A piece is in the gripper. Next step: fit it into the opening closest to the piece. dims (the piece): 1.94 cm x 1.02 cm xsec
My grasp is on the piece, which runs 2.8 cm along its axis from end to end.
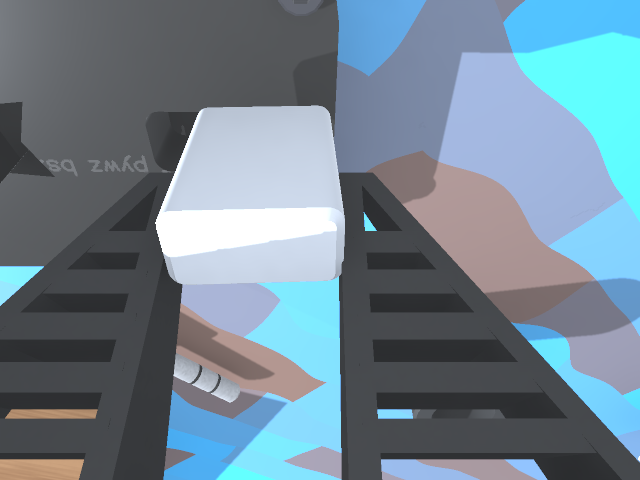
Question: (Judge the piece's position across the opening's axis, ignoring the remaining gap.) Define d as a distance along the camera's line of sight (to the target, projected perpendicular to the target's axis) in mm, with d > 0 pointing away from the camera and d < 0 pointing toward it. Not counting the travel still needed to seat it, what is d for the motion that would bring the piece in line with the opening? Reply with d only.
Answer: 9.1

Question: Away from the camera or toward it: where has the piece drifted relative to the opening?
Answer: Toward it

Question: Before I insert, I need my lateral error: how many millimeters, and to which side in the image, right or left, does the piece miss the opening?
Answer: 8.2 mm, right

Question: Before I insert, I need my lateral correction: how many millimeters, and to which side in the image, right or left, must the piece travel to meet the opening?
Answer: 8.2 mm, left

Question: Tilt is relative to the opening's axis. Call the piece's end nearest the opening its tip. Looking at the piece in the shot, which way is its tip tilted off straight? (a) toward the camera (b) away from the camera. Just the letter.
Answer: b

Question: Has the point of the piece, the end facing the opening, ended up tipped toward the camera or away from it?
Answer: Away from it
